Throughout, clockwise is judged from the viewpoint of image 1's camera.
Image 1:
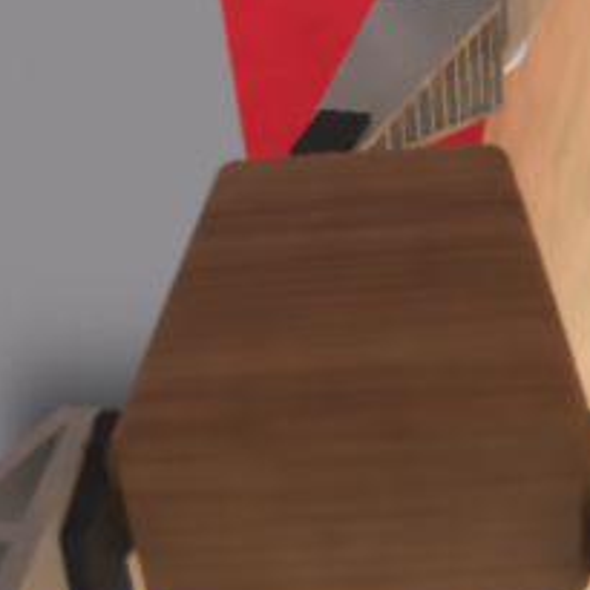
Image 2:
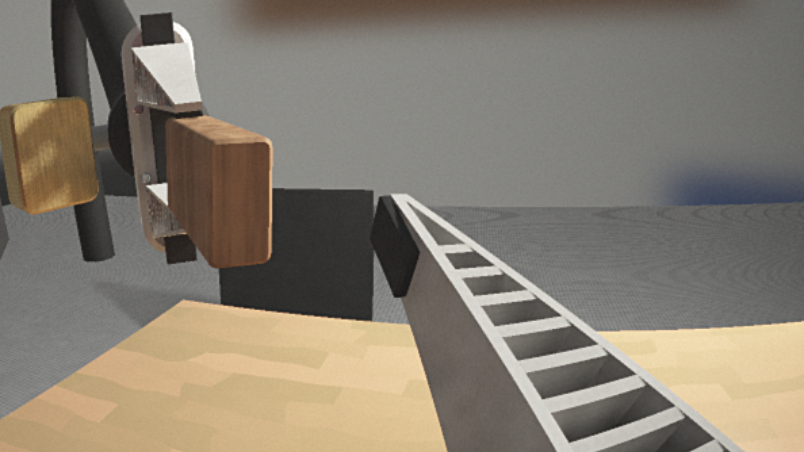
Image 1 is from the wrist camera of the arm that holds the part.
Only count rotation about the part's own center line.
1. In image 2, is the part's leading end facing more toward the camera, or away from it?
toward
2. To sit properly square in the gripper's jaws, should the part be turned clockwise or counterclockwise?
clockwise
